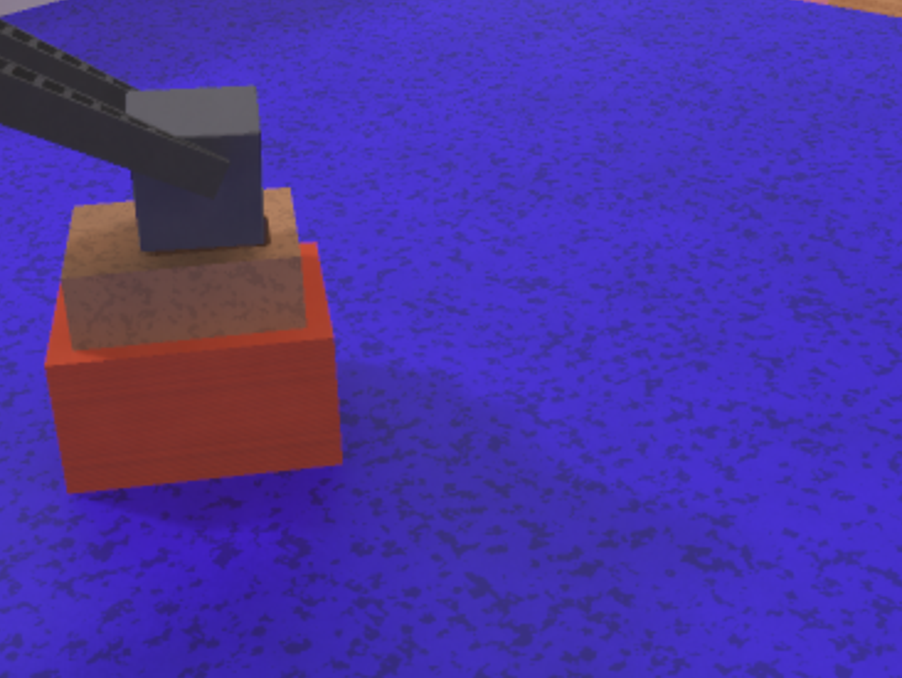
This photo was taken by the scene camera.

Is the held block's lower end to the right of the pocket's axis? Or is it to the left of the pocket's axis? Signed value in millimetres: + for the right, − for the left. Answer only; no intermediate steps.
-1.6
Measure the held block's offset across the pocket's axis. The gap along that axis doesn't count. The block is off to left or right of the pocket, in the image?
Left
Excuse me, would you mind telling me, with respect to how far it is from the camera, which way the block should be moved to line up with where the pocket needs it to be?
Farther from the camera
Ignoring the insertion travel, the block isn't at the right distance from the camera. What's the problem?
It's too close to the camera.
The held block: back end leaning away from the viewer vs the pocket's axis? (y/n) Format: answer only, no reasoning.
no
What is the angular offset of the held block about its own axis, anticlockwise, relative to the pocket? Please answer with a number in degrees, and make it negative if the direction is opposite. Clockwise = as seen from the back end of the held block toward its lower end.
-0.1
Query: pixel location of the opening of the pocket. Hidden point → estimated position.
(208,235)
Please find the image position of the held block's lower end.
(202,223)
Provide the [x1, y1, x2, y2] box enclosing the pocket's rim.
[146, 215, 271, 256]
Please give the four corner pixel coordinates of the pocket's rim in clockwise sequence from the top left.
(148,226), (267,215), (271,245), (146,256)
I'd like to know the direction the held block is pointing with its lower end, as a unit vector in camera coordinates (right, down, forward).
[-0.04, 0.70, 0.71]
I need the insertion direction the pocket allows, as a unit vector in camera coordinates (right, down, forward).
[0.04, 0.89, 0.46]
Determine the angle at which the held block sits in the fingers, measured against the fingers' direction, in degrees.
66.3 degrees
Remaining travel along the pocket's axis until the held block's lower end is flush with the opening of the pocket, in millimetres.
7.4 mm
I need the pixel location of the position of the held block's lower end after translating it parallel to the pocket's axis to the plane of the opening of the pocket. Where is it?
(204,245)
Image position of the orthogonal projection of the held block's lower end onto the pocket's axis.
(206,214)
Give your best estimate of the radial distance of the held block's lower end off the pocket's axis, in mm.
7.1 mm
